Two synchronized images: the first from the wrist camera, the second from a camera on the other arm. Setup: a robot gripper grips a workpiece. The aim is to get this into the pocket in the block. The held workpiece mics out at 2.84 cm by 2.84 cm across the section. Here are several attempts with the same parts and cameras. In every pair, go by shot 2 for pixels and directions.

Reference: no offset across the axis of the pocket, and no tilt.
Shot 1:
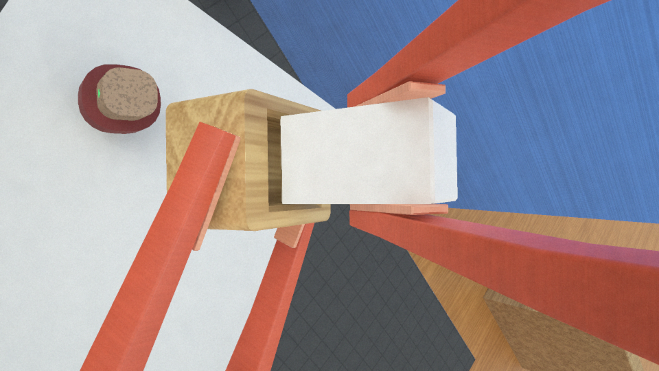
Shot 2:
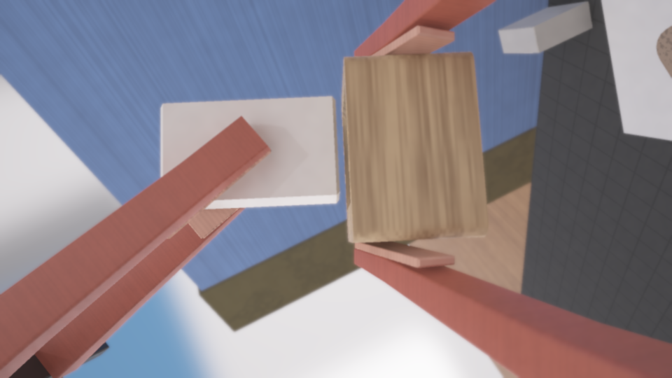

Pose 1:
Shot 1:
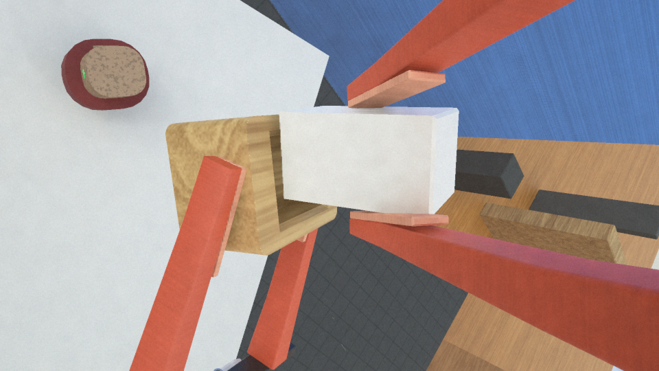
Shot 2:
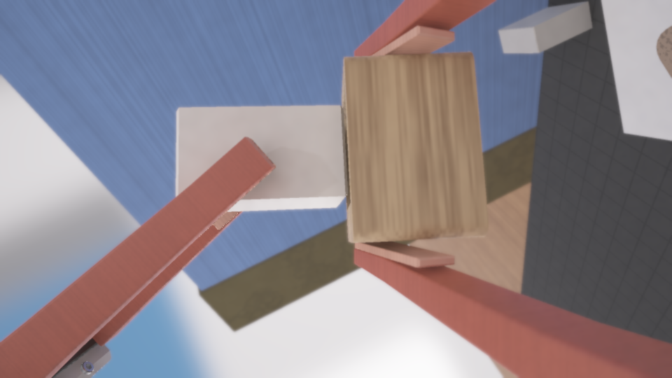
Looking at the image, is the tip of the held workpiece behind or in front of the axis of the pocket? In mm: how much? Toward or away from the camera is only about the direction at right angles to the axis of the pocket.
8.7 mm behind

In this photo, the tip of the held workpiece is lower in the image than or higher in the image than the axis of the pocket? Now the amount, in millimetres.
2.0 mm lower

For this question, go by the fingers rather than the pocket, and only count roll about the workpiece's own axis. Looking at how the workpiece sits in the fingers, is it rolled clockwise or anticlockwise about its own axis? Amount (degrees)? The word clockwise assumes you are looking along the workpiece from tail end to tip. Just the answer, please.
14° anticlockwise

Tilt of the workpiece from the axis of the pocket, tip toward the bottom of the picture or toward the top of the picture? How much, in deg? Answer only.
1° down
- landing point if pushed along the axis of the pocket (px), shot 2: (345, 160)
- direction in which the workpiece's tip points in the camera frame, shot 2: [0.99, -0.03, 0.10]

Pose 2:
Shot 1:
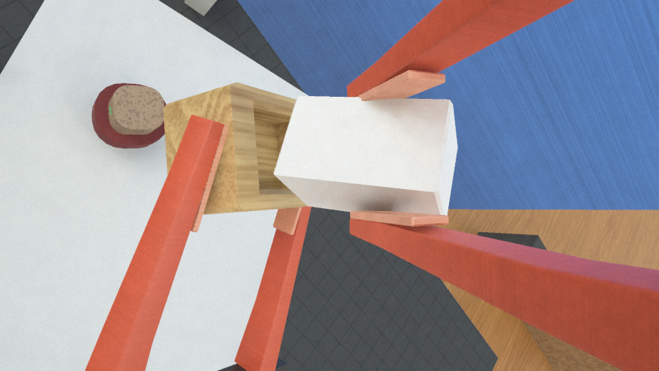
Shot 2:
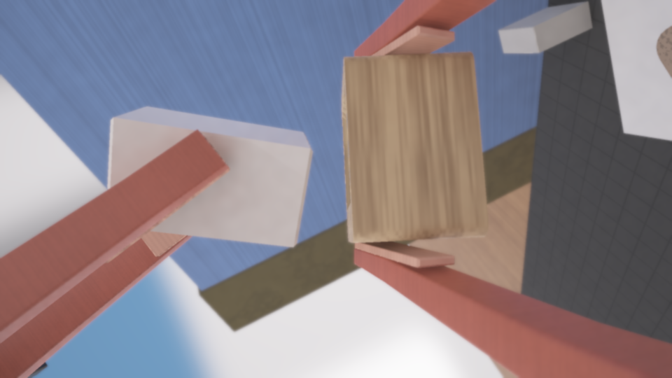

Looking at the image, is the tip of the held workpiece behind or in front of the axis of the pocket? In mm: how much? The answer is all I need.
5.4 mm in front

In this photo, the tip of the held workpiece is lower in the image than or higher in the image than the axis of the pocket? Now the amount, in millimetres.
9.1 mm lower

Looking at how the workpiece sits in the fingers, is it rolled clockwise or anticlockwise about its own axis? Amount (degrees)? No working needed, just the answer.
22° clockwise

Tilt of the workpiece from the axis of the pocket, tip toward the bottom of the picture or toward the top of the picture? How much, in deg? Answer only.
11° down
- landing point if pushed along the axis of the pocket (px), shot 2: (347, 183)
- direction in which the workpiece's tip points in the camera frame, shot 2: [0.97, 0.14, 0.18]
